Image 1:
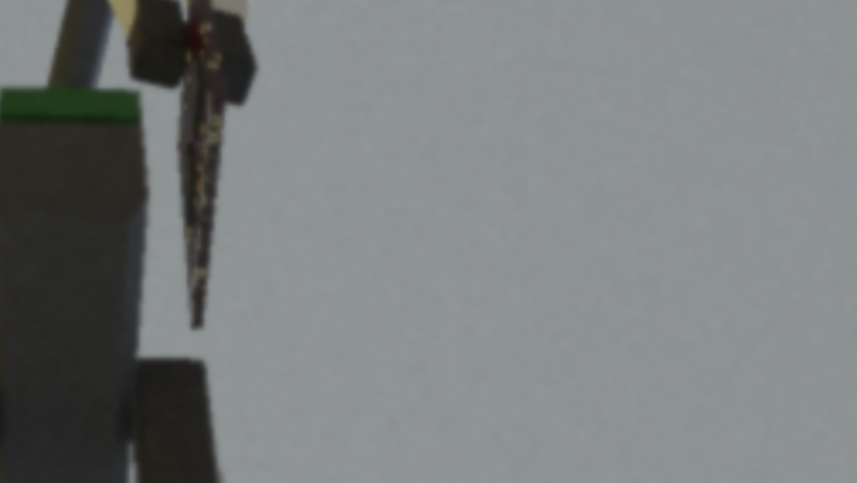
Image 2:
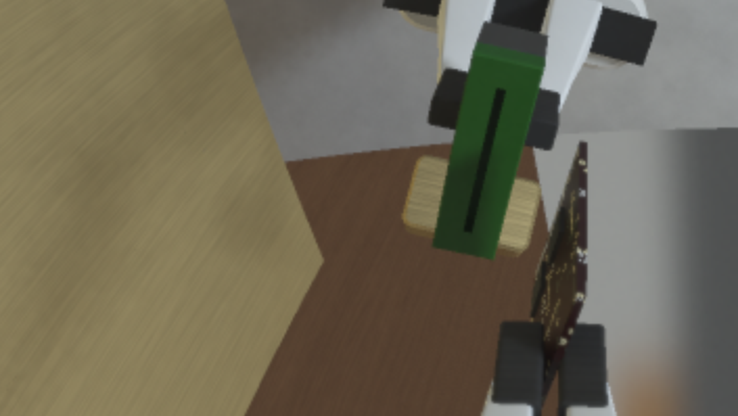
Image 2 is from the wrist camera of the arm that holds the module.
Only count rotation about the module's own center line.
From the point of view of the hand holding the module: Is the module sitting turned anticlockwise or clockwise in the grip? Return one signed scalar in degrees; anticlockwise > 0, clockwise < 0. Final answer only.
-13.2

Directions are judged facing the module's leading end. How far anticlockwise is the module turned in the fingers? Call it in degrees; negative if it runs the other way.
13.2

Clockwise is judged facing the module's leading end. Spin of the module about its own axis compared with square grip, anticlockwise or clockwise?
Anticlockwise

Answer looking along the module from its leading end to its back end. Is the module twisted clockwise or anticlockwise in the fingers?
Anticlockwise
